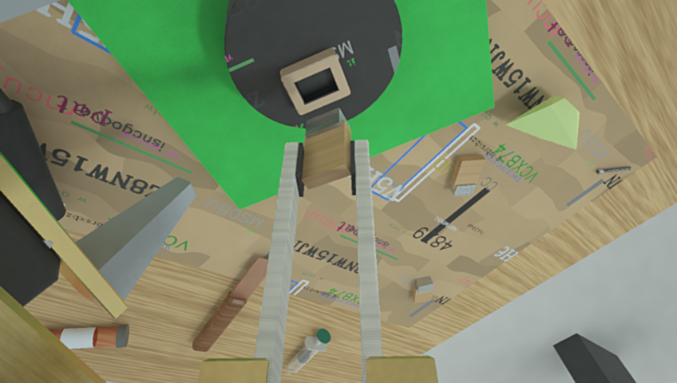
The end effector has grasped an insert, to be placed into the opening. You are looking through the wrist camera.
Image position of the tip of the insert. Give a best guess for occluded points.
(328, 122)
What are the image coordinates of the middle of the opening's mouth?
(317, 86)
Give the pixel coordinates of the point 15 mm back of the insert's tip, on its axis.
(327, 148)
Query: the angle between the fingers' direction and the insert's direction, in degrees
0
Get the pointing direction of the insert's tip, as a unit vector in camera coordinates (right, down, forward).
[0.01, -0.74, 0.68]
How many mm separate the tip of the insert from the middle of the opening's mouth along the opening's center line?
27.9 mm
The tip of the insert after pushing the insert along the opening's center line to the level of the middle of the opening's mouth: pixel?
(317, 87)
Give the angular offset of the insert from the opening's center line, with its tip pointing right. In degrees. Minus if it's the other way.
12
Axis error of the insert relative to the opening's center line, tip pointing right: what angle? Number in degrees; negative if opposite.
12
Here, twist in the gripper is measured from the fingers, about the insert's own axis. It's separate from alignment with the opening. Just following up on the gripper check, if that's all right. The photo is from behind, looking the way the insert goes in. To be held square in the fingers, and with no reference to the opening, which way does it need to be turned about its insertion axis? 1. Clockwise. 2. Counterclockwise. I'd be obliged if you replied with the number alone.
1
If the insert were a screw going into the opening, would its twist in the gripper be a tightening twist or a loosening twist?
It would be a loosening twist of 23 degrees.
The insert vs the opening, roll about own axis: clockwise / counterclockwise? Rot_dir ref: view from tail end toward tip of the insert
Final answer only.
counterclockwise
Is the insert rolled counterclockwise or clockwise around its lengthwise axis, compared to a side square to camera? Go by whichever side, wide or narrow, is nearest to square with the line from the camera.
counterclockwise
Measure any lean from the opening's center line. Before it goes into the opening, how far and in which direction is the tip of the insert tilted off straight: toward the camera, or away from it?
2° toward the camera
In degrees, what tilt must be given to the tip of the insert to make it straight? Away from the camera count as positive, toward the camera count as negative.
+2°
